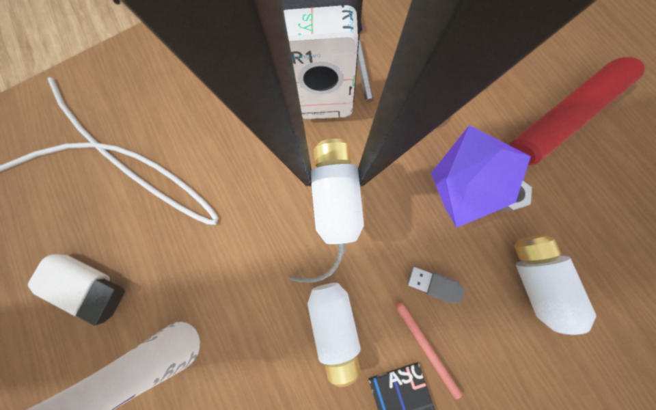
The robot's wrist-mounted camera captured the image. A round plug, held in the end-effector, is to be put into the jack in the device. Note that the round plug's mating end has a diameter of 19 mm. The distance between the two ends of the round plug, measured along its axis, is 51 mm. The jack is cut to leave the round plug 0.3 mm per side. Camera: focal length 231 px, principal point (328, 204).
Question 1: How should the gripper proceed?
Swing the round plug's rear end 4.4 degrees left and 8.6 degrees to the near side, pivoting on its tip. Shift the round plug 5 mm left. Then guide it straight in.
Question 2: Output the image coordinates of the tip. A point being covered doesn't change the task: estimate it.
(331, 142)
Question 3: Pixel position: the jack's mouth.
(320, 79)
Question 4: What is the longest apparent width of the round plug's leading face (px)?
25
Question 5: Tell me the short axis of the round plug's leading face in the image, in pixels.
7
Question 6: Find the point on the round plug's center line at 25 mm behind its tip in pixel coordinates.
(336, 190)
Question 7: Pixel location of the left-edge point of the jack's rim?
(303, 79)
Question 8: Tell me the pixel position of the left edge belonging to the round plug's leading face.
(318, 144)
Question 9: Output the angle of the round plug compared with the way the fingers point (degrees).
99.7
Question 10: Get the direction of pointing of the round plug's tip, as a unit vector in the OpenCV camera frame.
[-0.10, -0.99, 0.03]
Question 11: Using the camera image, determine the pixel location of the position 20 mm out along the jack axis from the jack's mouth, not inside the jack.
(321, 112)
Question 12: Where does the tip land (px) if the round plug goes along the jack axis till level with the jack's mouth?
(329, 79)
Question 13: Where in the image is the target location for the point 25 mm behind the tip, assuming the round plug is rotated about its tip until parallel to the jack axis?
(332, 189)
